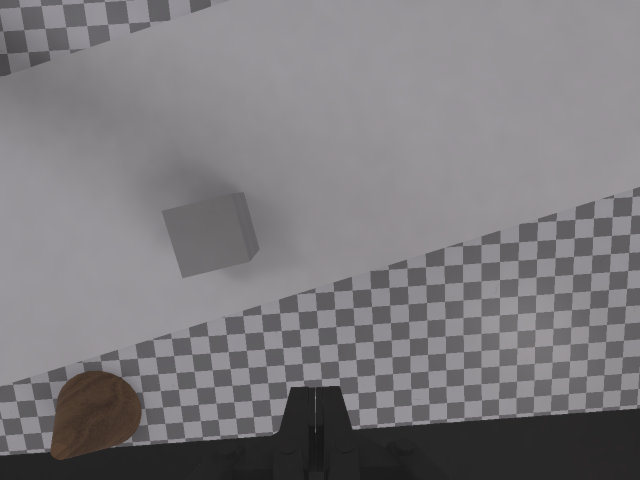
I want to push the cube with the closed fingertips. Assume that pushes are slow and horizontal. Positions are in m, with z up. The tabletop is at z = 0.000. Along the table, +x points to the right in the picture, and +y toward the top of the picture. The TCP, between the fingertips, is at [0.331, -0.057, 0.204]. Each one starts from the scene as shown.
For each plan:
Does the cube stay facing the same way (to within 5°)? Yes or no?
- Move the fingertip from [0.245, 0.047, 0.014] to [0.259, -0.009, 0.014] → No
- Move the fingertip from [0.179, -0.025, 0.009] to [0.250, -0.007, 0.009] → No
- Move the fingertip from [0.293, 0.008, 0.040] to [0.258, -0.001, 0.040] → No
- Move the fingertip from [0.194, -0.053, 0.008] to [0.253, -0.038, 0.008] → No
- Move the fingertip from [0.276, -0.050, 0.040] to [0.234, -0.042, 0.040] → No
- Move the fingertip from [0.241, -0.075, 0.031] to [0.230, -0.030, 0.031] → No
